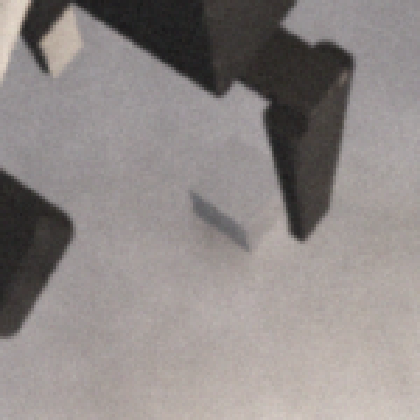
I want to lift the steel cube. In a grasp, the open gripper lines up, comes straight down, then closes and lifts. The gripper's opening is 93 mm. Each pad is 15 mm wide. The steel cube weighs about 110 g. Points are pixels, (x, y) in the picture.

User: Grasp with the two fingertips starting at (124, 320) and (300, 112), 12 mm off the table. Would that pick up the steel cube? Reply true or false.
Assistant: true
